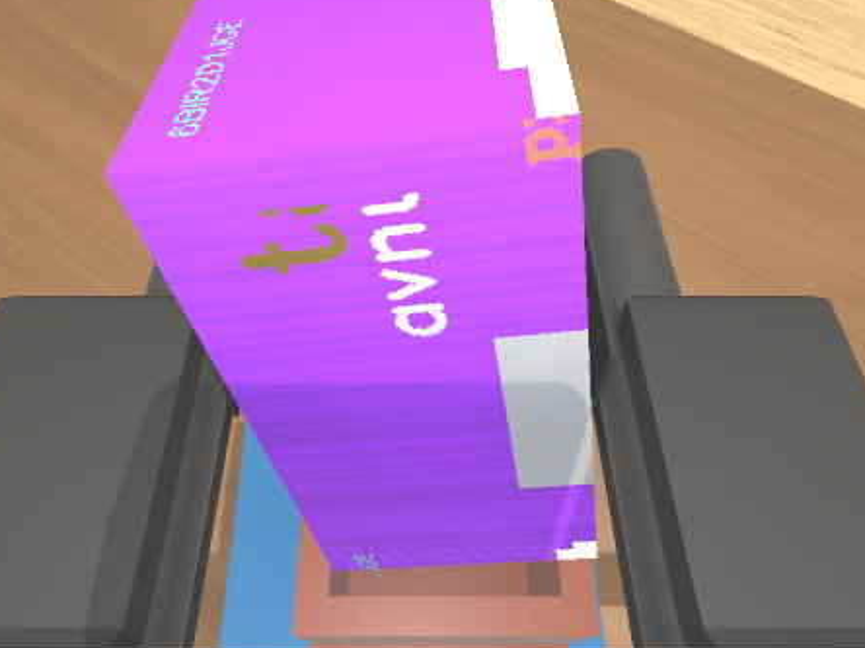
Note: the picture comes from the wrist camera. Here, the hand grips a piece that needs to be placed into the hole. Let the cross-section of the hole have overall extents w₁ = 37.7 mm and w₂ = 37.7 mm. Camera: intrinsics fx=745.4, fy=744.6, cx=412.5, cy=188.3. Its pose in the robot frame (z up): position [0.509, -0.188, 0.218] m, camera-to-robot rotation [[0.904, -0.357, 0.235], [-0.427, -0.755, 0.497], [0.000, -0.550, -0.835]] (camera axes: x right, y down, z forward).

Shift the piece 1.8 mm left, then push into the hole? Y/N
No. Tilt the piece's upper end 10 degrees right and 16 degrees down in the image, pivoting on its leading end. Then make that move, and slide it straight in.

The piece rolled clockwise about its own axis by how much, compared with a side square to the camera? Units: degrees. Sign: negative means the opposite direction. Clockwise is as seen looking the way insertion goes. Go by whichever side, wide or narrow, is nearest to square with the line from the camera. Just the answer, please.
12

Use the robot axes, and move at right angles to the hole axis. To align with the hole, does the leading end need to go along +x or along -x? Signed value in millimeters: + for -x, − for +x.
1.7

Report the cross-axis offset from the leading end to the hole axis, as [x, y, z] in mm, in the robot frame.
[-1.7, 0.7, 0.0]

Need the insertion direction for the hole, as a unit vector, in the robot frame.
[0.00, 0.00, -1.00]

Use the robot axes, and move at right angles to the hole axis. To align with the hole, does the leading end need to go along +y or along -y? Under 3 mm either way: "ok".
ok

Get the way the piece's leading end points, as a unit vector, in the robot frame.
[0.04, -0.32, -0.95]

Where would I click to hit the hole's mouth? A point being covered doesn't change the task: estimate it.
(442,474)

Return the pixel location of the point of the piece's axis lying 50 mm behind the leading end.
(397,202)

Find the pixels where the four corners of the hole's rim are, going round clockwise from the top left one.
(341,370), (540,370), (562,596), (328,596)

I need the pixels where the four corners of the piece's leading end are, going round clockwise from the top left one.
(355,357), (562,339), (597,557), (333,571)

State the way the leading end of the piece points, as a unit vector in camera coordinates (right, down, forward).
[0.17, 0.75, 0.64]

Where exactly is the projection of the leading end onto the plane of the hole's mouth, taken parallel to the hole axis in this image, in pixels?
(453,474)
